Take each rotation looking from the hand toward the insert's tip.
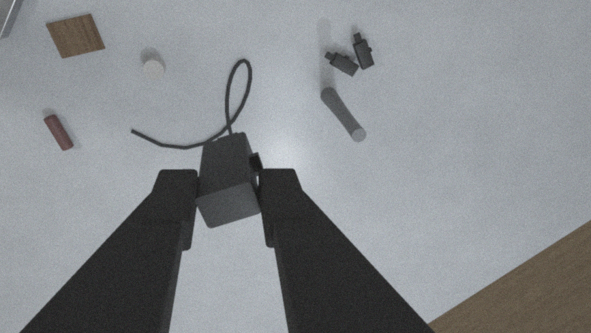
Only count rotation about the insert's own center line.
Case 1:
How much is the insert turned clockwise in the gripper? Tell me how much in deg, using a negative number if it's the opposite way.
-20
